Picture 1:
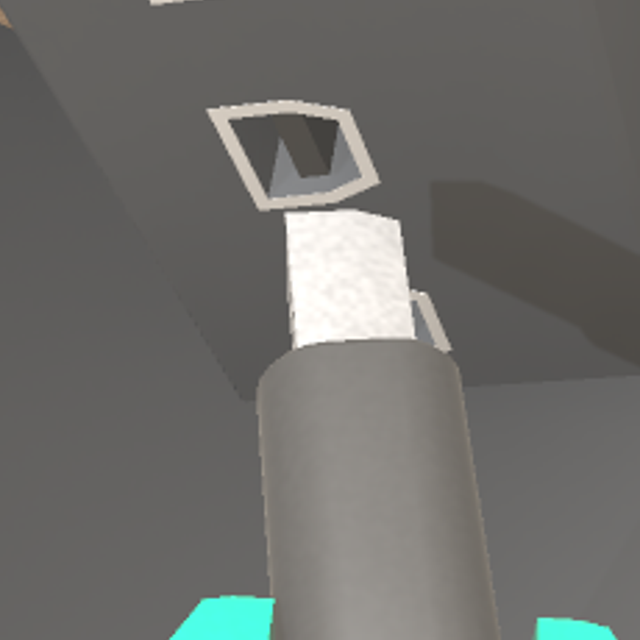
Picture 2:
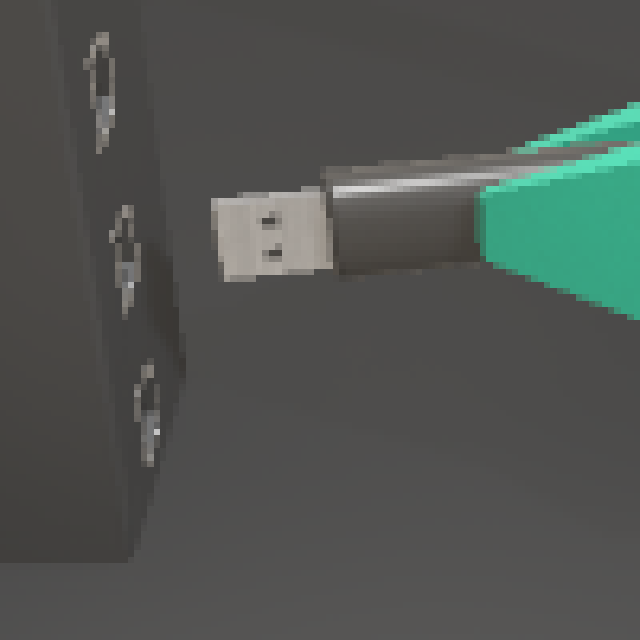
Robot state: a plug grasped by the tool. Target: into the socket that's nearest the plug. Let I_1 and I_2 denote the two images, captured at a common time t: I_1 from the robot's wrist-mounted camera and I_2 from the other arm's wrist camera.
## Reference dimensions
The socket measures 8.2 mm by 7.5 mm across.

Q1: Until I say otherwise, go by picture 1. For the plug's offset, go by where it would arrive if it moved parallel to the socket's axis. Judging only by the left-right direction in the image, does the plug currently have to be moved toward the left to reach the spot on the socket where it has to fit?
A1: Yes
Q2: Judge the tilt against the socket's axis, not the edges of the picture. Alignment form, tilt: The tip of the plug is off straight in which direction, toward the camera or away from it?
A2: The tip is off straight by 6° away from the camera.
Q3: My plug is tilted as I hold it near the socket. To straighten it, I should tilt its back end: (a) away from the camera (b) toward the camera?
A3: a
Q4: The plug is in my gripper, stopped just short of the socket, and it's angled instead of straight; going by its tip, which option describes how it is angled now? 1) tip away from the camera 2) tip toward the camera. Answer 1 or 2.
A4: 1
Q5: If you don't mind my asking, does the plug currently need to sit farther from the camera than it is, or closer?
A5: farther
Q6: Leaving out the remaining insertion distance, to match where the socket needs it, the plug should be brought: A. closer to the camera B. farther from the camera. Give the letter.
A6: B
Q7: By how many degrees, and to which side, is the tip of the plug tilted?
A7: 12° to the left
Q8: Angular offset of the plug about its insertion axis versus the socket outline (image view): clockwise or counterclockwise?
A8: clockwise
